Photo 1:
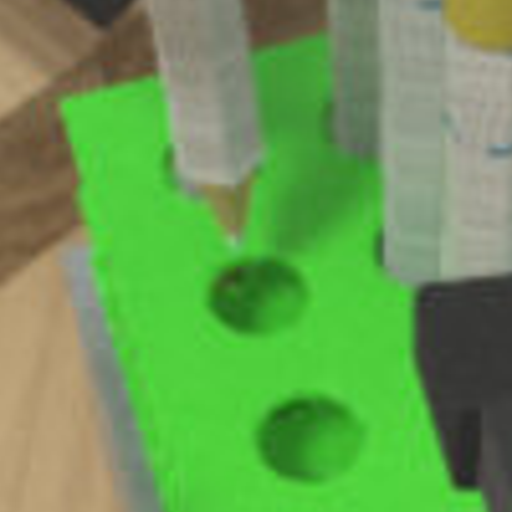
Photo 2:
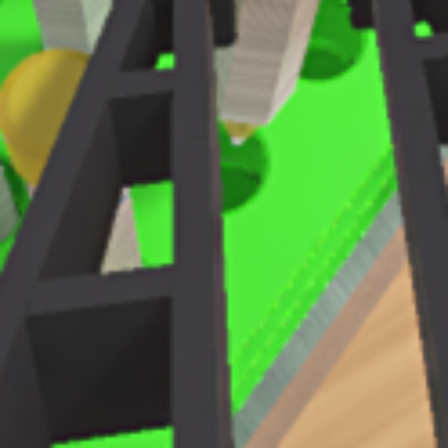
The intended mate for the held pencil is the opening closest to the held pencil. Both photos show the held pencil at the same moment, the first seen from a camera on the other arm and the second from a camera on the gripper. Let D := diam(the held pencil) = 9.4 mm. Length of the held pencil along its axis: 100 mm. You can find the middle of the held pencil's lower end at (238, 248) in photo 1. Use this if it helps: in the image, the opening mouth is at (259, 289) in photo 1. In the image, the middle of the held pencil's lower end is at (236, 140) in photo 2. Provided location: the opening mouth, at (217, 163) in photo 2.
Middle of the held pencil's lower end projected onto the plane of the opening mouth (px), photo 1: (243, 301)
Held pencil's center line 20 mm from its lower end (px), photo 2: (250, 78)
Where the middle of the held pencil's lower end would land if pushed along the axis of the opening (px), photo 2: (236, 167)
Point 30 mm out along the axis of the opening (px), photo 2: (214, 75)
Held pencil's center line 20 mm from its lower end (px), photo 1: (218, 139)
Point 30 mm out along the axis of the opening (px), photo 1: (243, 117)
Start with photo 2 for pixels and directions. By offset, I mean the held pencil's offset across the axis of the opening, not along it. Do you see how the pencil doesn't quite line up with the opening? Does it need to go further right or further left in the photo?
It needs to go further left.
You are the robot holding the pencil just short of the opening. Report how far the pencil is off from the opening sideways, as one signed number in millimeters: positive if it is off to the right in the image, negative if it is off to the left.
+2.3 mm
